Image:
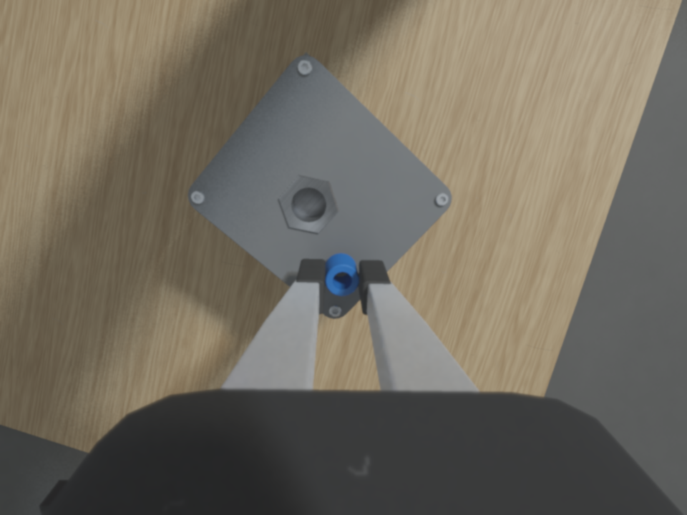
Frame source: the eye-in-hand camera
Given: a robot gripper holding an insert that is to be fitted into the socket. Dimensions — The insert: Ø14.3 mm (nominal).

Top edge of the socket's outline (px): [308, 187]
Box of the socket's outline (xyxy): [291, 187, 326, 222]

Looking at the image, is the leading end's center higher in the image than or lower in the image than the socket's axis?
Lower

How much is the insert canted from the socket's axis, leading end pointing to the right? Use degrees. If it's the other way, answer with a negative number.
-1.6
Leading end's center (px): [340, 268]
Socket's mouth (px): [308, 205]

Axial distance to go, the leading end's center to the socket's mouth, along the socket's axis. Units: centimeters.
Unclear from nearly end-on: roughly 0.00 to 2.00 cm. A side view would help.
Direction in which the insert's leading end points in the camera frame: [-0.06, -0.35, 0.94]

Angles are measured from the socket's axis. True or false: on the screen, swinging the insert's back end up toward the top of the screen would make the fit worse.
False
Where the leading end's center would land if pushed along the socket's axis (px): [340, 266]
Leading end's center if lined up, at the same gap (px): [308, 206]
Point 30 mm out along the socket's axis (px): [305, 217]
